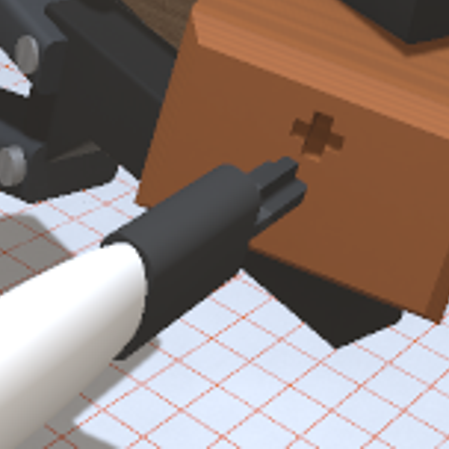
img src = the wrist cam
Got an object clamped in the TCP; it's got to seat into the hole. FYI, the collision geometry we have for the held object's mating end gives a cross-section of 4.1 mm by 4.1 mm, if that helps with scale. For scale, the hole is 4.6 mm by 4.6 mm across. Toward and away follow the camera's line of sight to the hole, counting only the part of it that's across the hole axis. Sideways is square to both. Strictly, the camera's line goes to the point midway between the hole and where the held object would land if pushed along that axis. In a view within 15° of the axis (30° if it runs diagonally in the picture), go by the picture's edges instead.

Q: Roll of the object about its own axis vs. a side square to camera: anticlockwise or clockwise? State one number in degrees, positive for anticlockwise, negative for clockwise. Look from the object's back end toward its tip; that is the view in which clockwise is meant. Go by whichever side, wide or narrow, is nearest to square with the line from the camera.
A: 31
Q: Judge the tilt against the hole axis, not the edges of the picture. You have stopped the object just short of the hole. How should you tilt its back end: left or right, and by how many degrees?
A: Right, 21°
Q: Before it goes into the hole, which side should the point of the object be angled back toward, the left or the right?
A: It should be angled back toward the left.
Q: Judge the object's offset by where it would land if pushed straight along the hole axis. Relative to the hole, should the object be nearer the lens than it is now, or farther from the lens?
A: Farther
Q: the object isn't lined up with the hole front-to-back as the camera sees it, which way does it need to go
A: back, away from the camera
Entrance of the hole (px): (317, 136)
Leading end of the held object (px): (288, 178)
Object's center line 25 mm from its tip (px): (59, 336)
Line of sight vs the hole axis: 33°
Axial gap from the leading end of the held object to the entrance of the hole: 12.0 mm
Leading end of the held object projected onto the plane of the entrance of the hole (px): (322, 102)
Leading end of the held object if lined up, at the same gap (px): (282, 215)
